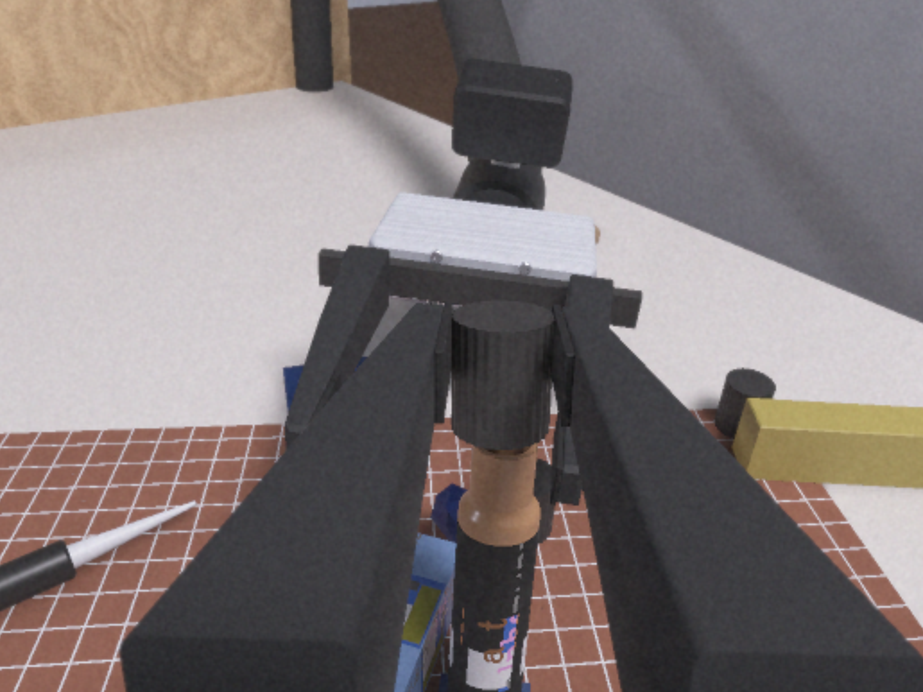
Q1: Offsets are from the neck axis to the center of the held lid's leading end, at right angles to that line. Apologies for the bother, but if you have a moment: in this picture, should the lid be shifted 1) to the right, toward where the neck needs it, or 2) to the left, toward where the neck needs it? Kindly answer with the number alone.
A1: 1
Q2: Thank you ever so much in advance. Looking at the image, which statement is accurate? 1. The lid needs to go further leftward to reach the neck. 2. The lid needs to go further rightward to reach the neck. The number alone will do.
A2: 2
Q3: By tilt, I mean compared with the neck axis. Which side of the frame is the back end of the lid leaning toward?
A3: Left
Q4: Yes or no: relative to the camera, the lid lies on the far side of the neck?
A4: No
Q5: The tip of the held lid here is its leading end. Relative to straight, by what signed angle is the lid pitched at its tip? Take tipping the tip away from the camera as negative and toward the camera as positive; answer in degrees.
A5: +3°
